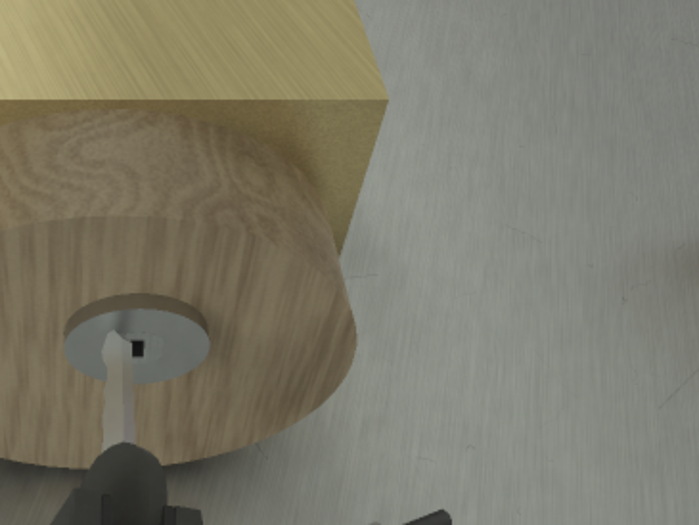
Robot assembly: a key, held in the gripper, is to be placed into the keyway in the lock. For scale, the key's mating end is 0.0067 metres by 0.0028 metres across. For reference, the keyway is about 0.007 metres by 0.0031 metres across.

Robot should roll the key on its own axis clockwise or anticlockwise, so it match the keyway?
anticlockwise
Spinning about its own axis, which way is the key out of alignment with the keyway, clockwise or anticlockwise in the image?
It's out clockwise.
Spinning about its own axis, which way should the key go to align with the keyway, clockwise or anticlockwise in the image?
It should go anticlockwise.
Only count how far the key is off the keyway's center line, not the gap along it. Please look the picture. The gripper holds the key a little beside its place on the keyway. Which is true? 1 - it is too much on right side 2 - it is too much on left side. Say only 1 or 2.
2
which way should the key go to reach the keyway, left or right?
right
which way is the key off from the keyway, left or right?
left
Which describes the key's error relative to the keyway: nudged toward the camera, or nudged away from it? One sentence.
It's nudged toward the camera.
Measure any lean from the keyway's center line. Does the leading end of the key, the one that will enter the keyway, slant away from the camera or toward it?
away
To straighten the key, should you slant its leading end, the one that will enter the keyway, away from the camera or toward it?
toward
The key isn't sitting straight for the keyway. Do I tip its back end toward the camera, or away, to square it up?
Away
